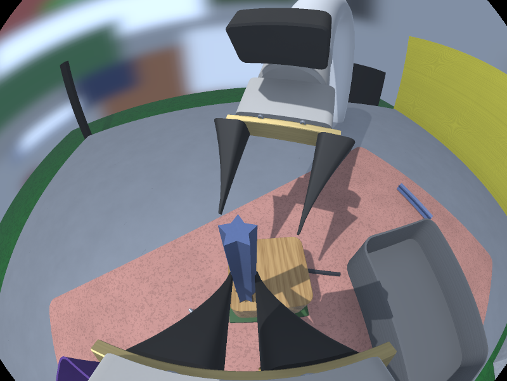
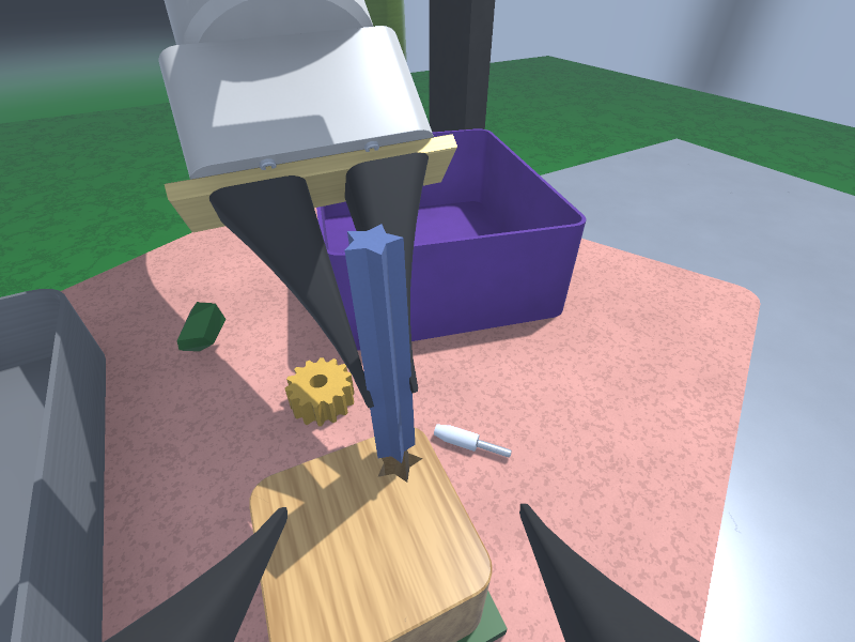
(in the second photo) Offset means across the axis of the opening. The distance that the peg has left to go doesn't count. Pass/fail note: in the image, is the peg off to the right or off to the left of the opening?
Off to the left

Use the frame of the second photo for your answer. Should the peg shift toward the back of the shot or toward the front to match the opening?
Toward the front

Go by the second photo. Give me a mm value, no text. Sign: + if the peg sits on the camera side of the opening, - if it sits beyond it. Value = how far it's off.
-2.4

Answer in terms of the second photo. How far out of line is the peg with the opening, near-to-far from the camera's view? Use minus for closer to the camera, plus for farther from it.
+2.4 mm
